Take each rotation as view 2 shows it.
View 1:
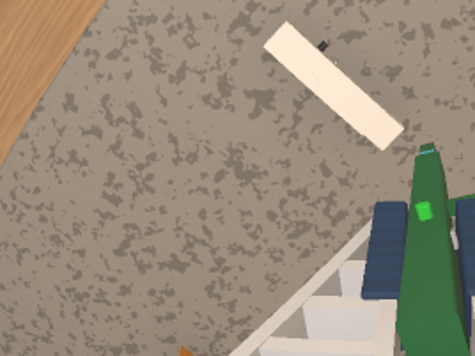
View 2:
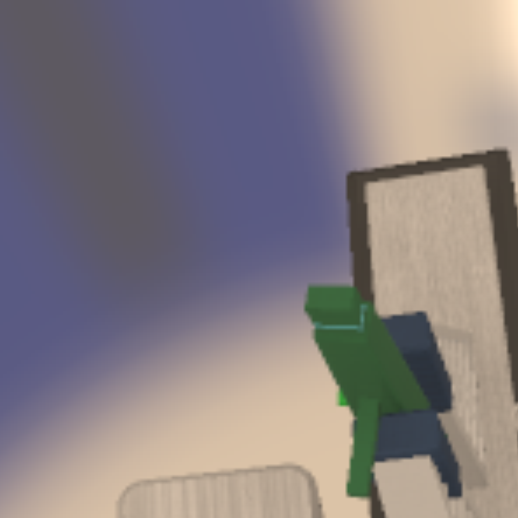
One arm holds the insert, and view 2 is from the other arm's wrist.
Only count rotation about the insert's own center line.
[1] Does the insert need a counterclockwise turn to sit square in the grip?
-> yes
